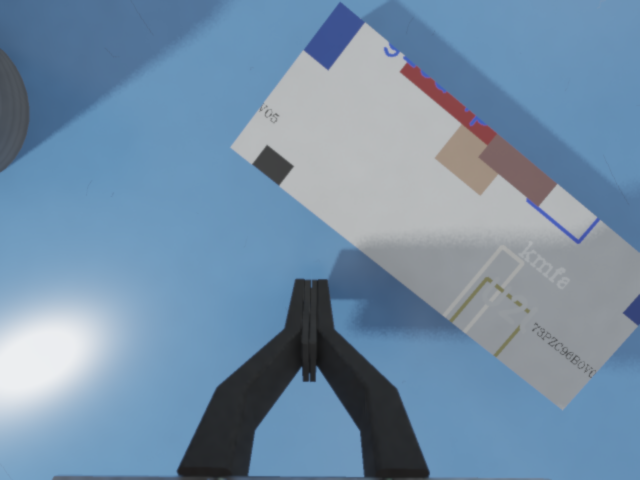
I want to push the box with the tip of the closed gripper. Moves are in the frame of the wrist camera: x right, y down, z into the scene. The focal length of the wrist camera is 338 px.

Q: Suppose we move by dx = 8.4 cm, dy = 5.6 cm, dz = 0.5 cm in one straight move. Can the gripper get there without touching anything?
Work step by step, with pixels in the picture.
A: Path of the gripper's tip: [311, 297] to [504, 423]
Height above the table: 1.4 cm to 1.4 cm
Nothing is in the way.
Answer: Yes

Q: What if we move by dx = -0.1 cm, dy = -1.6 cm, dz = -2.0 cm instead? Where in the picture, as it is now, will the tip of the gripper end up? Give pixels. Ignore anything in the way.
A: [307, 263]

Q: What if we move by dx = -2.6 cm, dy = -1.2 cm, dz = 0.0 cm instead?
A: [249, 268]

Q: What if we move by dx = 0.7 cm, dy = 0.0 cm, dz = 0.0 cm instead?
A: [327, 297]
